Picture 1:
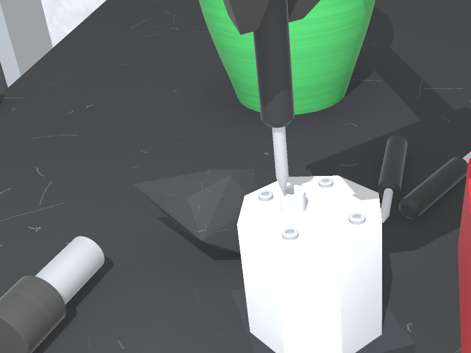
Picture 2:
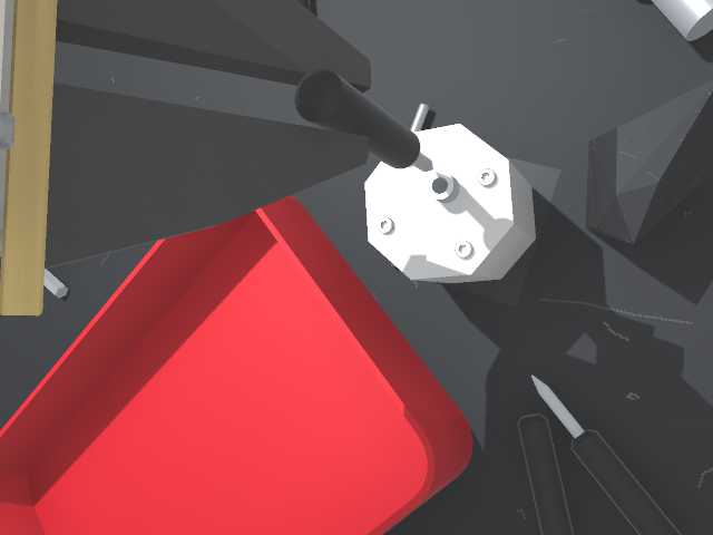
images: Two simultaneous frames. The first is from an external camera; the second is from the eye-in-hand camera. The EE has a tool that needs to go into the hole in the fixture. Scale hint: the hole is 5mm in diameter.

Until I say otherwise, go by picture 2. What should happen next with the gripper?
Shift the tool 2 mm to the right and 5 mm toward the bottom of the picture. Then guide it straight in.
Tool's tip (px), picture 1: [283, 193]
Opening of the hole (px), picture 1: [292, 191]
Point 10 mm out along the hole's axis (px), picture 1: [290, 164]
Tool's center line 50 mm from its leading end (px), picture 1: [272, 43]
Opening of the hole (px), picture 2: [439, 185]
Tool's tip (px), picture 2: [432, 168]
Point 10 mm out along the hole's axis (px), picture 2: [429, 179]
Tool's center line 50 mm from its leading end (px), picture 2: [365, 125]
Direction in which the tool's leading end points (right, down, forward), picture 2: [0.41, 0.04, 0.91]
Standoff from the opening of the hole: 2 mm
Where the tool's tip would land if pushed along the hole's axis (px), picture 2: [433, 170]
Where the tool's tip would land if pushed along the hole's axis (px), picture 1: [284, 197]
